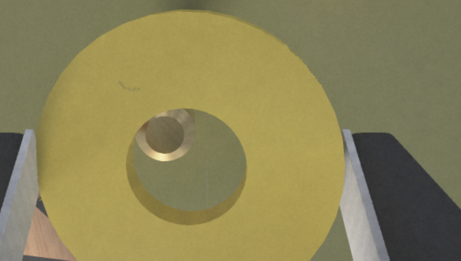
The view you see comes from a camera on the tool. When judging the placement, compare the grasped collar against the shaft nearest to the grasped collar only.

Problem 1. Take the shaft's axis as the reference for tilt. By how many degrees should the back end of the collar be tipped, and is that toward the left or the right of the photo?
6°, toward the right.

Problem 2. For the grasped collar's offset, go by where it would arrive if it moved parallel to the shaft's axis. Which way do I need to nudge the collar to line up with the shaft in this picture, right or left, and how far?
Left, 4.4 mm

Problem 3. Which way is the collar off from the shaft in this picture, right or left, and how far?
Right, 4.4 mm
